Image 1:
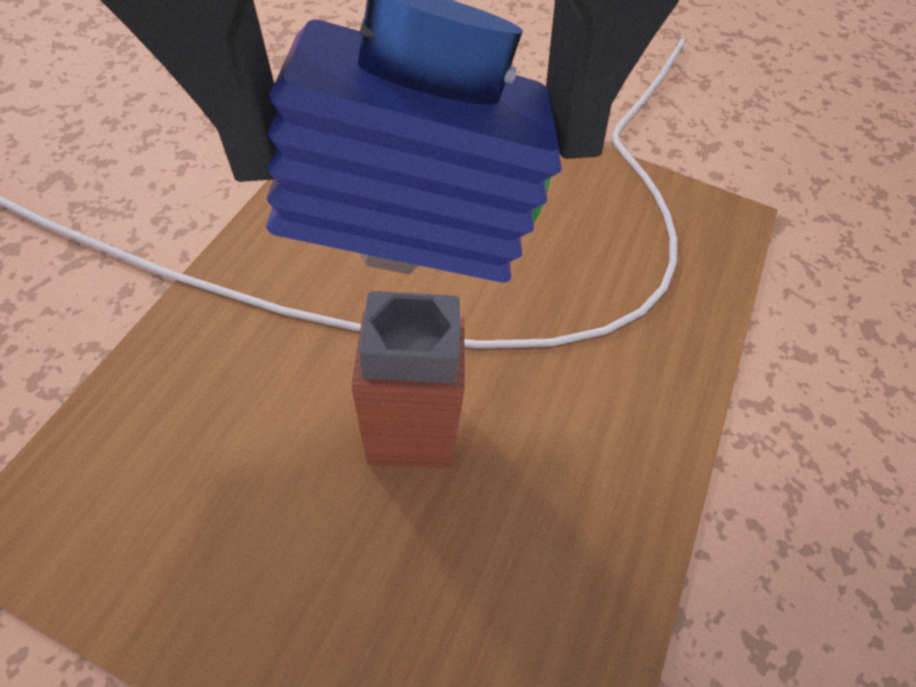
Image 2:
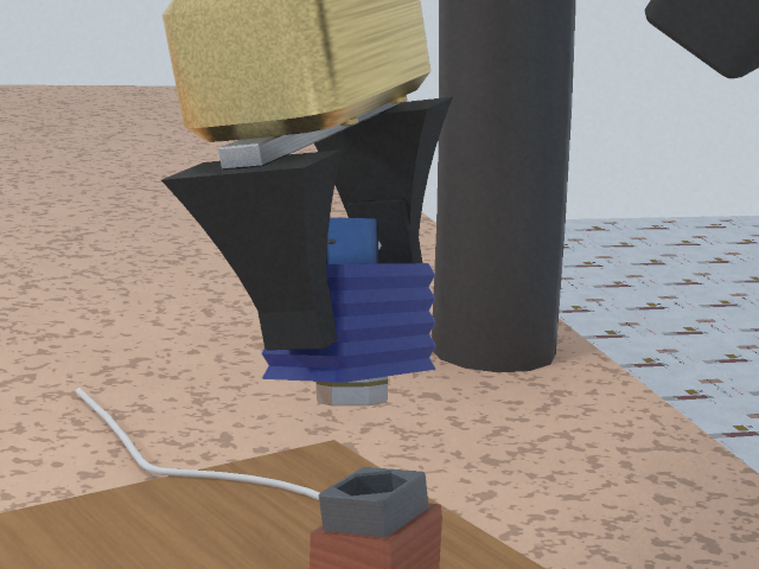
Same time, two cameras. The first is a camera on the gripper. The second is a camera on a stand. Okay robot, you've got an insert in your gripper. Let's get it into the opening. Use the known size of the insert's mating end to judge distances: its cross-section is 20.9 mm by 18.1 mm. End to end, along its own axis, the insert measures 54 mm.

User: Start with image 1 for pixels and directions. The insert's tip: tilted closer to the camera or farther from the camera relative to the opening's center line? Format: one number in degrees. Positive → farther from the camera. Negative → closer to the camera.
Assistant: 1.1
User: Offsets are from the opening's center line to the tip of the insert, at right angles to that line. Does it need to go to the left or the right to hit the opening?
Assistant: right
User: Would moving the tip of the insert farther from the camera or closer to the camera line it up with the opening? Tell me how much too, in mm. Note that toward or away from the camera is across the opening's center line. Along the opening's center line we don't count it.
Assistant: closer, 1 mm
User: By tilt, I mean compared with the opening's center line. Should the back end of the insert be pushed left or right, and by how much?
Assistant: Left, 11.0°
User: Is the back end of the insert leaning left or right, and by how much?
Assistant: Right, 11.0°
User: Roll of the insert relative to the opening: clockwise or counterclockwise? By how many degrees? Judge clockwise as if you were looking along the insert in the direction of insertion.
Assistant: 0.0°
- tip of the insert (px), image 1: (391, 245)
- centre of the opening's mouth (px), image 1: (411, 322)
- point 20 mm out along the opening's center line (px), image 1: (412, 267)
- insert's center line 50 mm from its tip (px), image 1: (442, 32)
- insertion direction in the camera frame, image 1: [-0.07, 0.65, 0.76]
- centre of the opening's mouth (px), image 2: (372, 482)
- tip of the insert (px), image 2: (352, 403)
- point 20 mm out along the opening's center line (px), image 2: (364, 418)
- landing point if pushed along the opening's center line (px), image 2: (362, 488)
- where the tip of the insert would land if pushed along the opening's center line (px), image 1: (392, 320)
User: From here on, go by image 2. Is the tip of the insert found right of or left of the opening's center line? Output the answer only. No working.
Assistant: left
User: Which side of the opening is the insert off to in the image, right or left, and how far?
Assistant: Left, 3 mm
